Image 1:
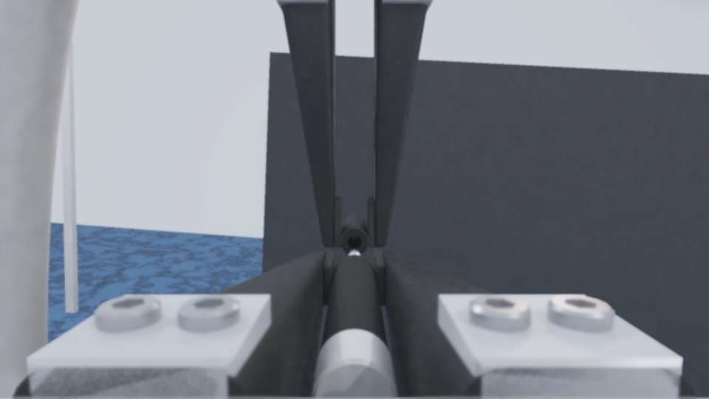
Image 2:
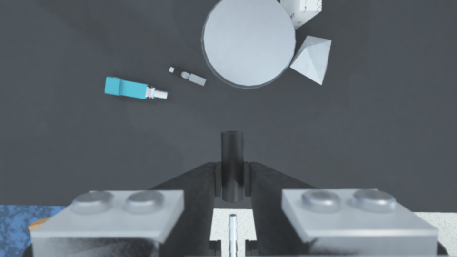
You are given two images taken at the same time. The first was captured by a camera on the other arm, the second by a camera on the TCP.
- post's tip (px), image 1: x=354, y=254
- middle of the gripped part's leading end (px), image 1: x=354, y=241
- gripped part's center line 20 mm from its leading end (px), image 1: x=354, y=231
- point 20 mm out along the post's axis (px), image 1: x=354, y=242
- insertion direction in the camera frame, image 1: [0.00, 0.11, -0.99]
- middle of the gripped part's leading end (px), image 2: x=232, y=198
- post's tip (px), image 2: x=232, y=215
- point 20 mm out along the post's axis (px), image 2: x=232, y=175
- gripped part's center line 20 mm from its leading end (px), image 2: x=232, y=157
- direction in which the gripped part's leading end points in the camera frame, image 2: [0.01, 0.99, 0.11]
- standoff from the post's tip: 0.92 cm
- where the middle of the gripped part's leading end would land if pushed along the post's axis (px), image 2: x=233, y=217
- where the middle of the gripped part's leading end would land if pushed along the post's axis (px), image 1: x=354, y=247
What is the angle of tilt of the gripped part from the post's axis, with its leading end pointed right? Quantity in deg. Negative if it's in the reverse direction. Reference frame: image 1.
0
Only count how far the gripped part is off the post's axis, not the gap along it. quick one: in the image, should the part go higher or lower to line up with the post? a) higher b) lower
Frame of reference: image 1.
b
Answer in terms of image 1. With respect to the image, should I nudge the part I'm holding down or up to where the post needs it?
down
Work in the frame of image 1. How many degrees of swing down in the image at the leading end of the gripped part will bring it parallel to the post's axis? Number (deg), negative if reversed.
0
